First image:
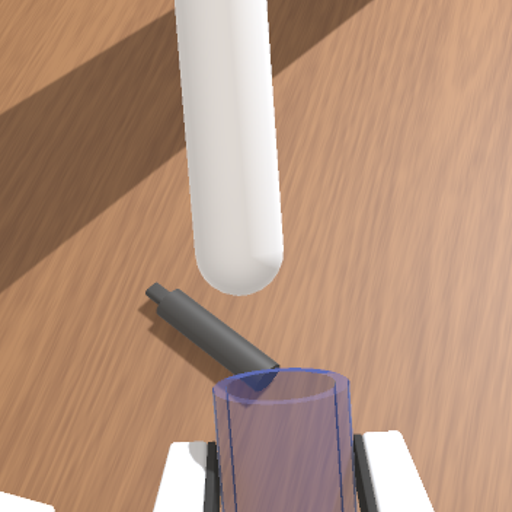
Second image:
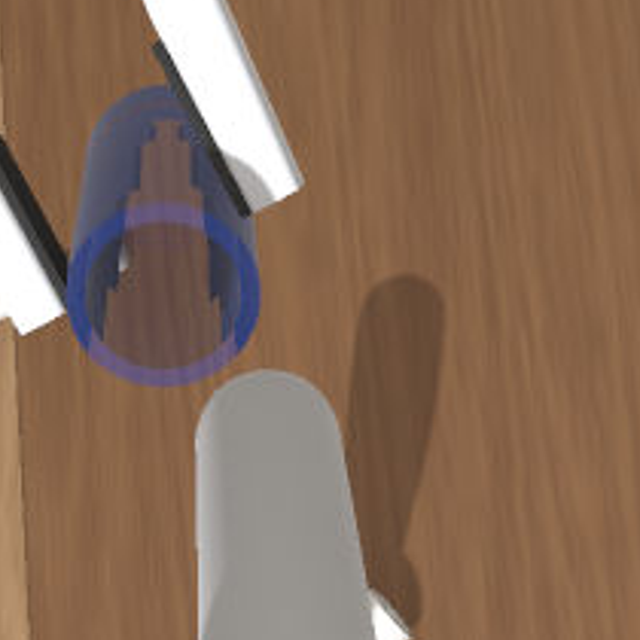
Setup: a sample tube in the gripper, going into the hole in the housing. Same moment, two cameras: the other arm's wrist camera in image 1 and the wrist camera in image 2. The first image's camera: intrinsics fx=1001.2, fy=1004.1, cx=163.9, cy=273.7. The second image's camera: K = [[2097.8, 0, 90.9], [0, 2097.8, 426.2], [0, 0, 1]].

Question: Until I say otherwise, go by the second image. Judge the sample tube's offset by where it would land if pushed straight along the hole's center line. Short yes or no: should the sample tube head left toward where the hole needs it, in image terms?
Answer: Yes
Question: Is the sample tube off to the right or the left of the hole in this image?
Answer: The right
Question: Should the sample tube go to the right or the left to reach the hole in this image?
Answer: The left
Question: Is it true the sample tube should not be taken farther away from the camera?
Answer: Yes
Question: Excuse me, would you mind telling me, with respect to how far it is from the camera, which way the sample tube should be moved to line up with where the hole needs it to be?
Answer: Nearer the camera
